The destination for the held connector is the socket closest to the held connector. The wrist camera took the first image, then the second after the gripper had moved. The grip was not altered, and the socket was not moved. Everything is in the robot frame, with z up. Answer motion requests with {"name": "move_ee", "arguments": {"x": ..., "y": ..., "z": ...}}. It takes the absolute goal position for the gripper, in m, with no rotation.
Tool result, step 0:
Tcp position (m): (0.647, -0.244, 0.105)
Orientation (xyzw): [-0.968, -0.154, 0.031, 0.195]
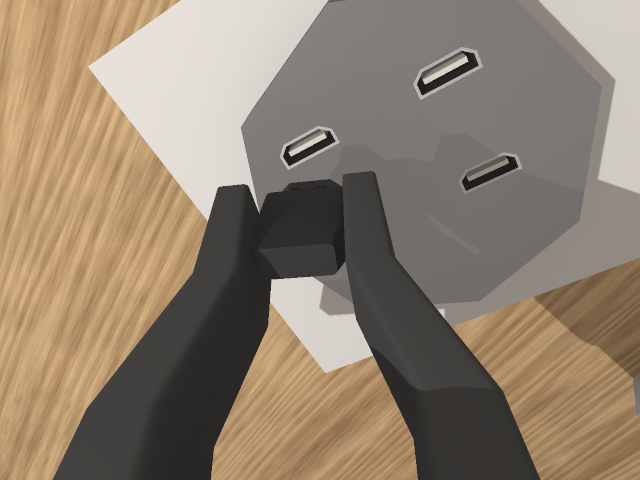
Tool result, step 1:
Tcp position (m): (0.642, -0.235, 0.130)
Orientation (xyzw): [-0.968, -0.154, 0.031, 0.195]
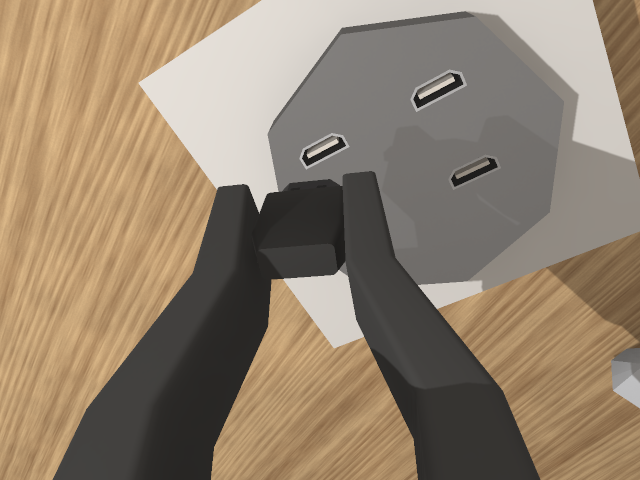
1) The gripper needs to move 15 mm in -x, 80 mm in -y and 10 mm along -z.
{"name": "move_ee", "arguments": {"x": 0.627, "y": -0.315, "z": 0.120}}

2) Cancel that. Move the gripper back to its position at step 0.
{"name": "move_ee", "arguments": {"x": 0.647, "y": -0.244, "z": 0.105}}
